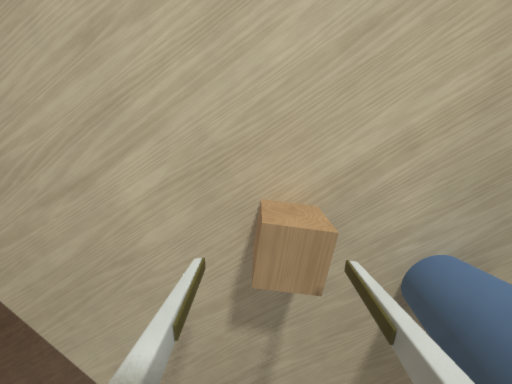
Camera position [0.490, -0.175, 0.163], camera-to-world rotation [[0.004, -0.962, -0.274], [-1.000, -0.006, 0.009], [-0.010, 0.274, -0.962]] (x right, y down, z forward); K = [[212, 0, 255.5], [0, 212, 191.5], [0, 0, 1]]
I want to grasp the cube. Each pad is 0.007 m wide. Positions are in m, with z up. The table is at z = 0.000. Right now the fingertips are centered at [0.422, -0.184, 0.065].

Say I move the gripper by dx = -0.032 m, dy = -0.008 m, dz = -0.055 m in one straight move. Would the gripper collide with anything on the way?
No.

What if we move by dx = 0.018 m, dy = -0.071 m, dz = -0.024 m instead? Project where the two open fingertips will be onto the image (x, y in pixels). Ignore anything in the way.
[327, 215] and [449, 217]

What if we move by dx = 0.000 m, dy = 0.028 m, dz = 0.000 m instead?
[152, 262] and [291, 264]

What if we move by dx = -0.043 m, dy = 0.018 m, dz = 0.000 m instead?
[178, 325] and [304, 328]

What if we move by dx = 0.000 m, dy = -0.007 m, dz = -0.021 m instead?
[224, 243] and [342, 245]

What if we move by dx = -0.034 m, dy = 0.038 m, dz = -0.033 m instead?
[167, 276] and [268, 278]

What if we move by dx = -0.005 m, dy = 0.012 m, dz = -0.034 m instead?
[200, 239] and [307, 241]
